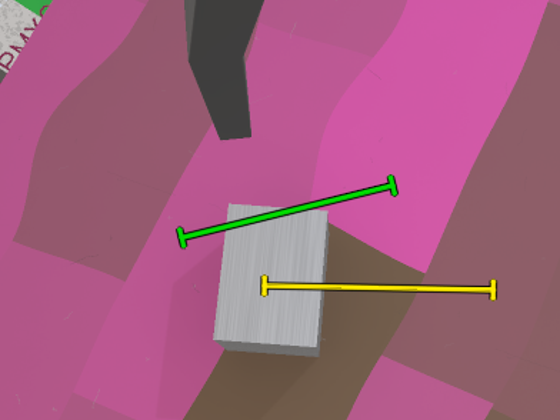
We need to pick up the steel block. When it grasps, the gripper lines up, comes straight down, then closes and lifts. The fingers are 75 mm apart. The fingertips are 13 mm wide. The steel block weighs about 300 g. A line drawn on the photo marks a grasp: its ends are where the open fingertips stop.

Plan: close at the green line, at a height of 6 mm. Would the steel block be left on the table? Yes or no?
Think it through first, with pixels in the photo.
Open fingertips: (181, 237) and (392, 185)
Way in: clear.
The fingers overlap it by 23 mm from their tips.
They meet a corner or a slope.
That's too steep for friction to hold.
Answer: Yes
